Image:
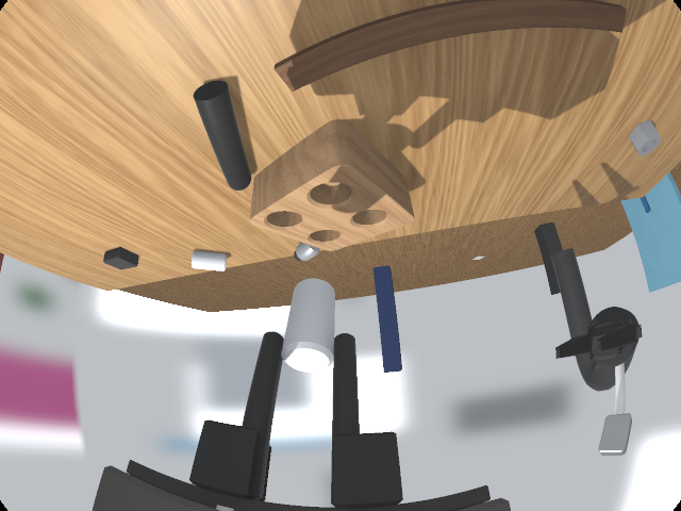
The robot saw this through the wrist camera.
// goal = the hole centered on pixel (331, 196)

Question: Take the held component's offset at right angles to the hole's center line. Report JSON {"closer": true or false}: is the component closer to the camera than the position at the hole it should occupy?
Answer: {"closer": false}
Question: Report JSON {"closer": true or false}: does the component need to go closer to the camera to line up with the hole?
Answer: {"closer": true}
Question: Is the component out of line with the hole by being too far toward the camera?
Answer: No
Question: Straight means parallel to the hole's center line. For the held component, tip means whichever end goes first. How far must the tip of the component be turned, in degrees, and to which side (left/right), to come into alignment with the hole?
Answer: 5 degrees, left
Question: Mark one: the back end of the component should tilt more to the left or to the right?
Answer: right
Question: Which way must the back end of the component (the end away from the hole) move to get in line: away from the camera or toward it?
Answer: Away from the camera
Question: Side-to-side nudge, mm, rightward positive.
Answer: 12.6 mm
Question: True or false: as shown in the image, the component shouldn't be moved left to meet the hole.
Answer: True
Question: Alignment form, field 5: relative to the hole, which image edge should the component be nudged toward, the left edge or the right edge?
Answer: Right edge
